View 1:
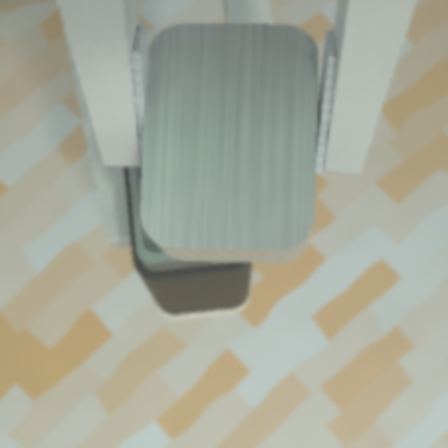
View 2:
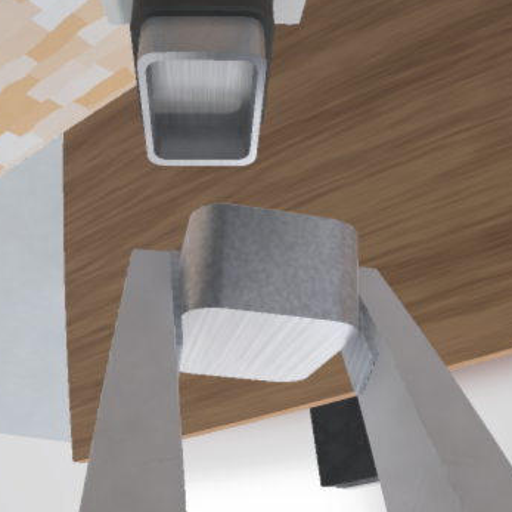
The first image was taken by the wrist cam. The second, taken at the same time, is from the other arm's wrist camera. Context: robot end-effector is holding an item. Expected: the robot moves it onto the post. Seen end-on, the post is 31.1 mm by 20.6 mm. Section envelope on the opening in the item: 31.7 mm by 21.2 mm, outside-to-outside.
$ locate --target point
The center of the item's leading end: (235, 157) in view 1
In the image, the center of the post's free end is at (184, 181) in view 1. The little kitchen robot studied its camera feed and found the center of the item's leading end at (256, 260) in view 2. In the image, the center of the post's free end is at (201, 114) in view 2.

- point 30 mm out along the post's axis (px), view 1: (174, 129)
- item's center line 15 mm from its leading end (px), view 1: (229, 132)
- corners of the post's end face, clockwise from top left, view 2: (135, 52), (267, 53), (254, 166), (148, 165)
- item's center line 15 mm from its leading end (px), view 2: (252, 349)
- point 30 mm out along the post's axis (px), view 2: (200, 266)
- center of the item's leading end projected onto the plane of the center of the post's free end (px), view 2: (252, 131)
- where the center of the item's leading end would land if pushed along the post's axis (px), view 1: (235, 199)

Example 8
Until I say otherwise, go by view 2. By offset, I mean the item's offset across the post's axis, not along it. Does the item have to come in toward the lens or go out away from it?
in

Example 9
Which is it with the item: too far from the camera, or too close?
Too far from the camera, 5 mm.

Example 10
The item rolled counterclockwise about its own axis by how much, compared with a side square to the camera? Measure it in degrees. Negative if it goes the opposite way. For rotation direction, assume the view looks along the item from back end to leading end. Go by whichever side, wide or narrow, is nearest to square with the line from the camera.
-11.0

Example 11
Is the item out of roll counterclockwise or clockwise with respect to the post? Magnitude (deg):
clockwise, 7.8°

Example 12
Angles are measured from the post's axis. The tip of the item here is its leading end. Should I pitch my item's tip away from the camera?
Yes.

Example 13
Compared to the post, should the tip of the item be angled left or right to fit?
Left.

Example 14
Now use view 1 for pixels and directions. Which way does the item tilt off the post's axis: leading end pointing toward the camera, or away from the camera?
away

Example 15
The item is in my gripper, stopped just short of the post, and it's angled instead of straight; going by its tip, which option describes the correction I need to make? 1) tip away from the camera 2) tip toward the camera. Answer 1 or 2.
2

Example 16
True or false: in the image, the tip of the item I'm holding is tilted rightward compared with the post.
True

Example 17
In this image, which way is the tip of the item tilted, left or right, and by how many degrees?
Right, 3.5 degrees
